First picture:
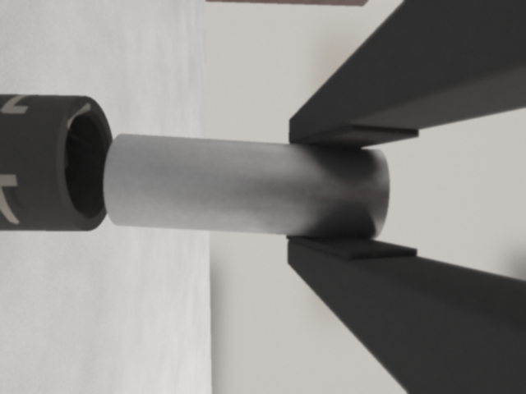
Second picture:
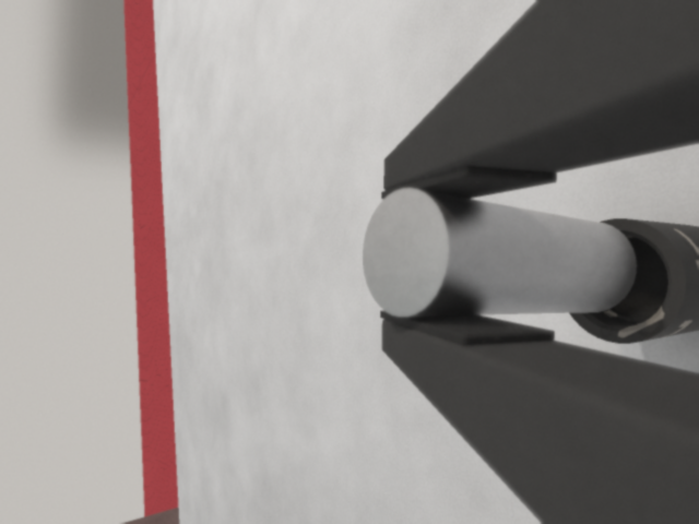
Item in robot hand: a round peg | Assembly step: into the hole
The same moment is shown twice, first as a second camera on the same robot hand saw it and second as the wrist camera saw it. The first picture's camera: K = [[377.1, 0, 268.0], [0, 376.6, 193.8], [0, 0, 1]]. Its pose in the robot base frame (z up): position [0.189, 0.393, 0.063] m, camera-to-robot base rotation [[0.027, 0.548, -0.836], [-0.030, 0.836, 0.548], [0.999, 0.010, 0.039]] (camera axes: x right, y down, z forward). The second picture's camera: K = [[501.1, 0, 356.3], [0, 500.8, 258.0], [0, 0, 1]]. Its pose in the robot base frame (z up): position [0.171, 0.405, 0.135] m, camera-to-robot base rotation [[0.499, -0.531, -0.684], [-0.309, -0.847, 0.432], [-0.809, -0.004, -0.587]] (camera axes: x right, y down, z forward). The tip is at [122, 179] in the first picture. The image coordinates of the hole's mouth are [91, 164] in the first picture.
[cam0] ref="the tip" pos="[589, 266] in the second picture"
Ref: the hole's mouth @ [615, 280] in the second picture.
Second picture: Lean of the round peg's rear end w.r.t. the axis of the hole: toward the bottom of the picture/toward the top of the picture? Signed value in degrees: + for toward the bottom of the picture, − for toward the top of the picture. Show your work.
Tip at [589, 266]
50 mm back along its center line: [408, 252]
If it were straight, that would be at [407, 268]
The difference has a component of 16.0 px toward the top of the picture
At about 6.79 px/mm, that's 16.0 / 6.79 = 2.4 mm
Its rear end leans asin(2.4 / 50) = 3° that way, so its tip points toward the bottom of the picture
Final answer: -3

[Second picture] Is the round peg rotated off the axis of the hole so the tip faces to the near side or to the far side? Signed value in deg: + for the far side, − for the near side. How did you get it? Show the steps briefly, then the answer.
Tip at [589, 266]
50 mm back along its center line: [408, 252]
If it were straight, that would be at [407, 268]
The difference has a component of 1.9 px to the near side
At about 4.56 px/mm, that's 1.9 / 4.56 = 0.4 mm
Its rear end leans asin(0.4 / 50) = 0° that way
Final answer: 0

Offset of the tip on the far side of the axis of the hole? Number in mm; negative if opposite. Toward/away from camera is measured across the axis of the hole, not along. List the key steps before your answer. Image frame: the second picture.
The second picture: tip at [589, 266], hole at [615, 280]
The first picture: tip at [122, 179], hole at [91, 164]
Let g be the gap along the axis, d the offset away from the second picture's camera, and s the offset downward in the second picture
s ≈ -3.0 mm
In the second picture it looks 4.7 mm out along the axis: 0.45 g + 0.89 d + 0.03 s = 4.7
In the first picture it looks 5.7 mm out along the axis: 0.92 g + 0.39 d = 5.7
Solving: g = 5.0 mm, d = 2.9 mm
Final answer: 2.9

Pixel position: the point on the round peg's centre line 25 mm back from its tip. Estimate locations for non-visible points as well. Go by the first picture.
[245, 187]

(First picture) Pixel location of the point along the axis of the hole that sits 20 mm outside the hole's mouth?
[195, 165]

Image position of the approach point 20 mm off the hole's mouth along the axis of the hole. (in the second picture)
[560, 283]

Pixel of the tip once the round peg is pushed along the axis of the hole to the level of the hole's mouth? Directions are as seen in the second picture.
[601, 266]

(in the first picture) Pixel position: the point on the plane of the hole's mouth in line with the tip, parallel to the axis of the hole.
[97, 179]

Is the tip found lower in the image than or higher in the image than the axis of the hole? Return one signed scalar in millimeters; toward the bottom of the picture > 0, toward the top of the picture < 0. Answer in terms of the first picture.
3.0

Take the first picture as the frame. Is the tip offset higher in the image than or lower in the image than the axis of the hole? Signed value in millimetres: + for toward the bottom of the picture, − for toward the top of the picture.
3.0
